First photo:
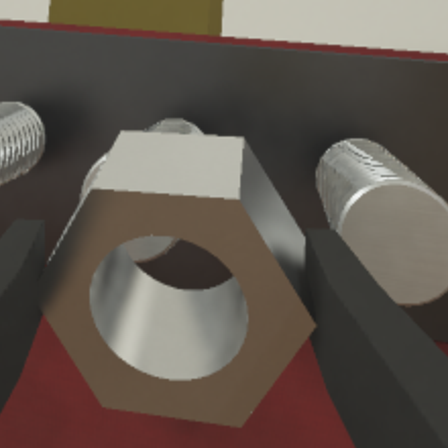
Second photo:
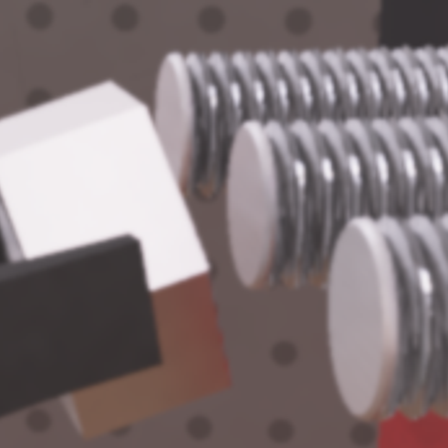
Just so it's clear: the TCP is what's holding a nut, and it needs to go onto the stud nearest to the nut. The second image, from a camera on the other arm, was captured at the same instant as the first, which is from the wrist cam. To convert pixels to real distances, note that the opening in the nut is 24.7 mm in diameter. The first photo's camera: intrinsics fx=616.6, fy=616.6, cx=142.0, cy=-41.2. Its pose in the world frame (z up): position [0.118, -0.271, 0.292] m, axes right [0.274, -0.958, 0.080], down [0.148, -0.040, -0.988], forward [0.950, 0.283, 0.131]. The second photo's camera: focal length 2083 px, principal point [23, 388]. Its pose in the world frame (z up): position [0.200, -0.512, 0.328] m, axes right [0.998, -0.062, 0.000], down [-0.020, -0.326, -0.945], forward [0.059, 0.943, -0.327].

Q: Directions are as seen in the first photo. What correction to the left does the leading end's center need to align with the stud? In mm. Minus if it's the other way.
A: 13.0
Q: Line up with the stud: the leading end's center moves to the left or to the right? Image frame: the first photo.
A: left
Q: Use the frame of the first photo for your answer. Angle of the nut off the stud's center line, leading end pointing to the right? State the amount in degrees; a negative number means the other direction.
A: 0.0
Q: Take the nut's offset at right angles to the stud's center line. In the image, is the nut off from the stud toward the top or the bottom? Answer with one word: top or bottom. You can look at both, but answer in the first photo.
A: bottom
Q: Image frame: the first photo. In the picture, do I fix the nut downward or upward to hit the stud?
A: Fix it upward in the picture.
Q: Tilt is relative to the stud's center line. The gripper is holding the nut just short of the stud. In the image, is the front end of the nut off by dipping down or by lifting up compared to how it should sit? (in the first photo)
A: up
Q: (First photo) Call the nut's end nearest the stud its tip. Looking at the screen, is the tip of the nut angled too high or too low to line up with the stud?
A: Too high
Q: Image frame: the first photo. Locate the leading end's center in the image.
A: [184, 230]
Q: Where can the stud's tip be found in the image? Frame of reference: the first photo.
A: [131, 205]
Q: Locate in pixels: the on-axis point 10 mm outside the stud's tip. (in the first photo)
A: [120, 218]
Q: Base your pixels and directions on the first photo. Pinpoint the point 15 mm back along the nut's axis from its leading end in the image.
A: [172, 285]
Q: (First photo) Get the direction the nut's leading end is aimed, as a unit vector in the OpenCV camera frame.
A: [0.19, -0.17, 0.97]
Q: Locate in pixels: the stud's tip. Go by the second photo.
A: [245, 206]
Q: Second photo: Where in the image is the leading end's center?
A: [171, 231]
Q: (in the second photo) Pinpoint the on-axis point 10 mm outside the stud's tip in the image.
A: [174, 208]
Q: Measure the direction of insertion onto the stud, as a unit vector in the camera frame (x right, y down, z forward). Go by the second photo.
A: [0.99, -0.04, 0.13]
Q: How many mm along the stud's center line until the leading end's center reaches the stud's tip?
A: 13.2 mm
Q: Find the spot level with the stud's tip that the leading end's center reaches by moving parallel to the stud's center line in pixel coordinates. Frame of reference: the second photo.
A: [268, 228]
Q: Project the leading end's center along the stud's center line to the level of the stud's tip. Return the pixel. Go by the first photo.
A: [192, 212]
